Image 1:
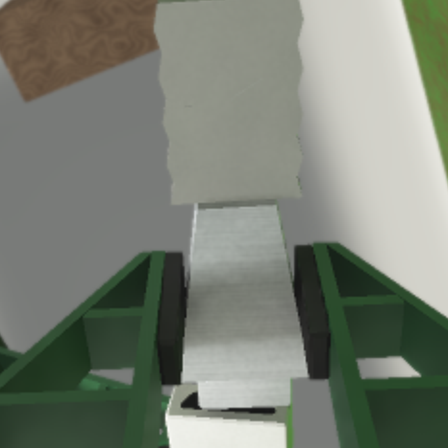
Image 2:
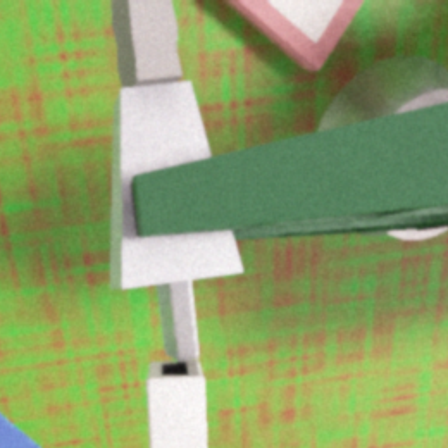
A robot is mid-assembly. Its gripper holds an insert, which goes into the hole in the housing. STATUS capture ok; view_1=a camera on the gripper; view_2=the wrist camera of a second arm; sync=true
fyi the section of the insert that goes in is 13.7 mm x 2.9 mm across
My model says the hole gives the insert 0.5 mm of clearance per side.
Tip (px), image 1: (245,401)
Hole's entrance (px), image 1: (228,402)
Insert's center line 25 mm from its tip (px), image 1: (238,257)
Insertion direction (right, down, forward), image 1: [0.10, 0.78, 0.62]
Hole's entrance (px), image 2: (174,368)
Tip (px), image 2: (180,356)
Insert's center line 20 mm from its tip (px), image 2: (163,212)
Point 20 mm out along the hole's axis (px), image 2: (167,221)
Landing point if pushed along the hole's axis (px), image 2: (180,365)
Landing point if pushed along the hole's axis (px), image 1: (245,408)

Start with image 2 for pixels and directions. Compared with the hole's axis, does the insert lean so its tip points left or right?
Right

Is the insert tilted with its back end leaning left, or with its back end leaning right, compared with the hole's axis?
Left

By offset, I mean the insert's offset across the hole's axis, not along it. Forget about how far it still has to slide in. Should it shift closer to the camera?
Yes

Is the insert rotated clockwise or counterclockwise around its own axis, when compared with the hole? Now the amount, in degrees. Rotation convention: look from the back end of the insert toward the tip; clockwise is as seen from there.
Counterclockwise, 10°

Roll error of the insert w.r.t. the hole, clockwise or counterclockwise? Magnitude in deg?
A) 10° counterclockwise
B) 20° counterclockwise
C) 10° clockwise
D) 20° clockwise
A

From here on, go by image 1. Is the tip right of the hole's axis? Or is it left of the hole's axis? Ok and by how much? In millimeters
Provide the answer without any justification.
Right, 3 mm
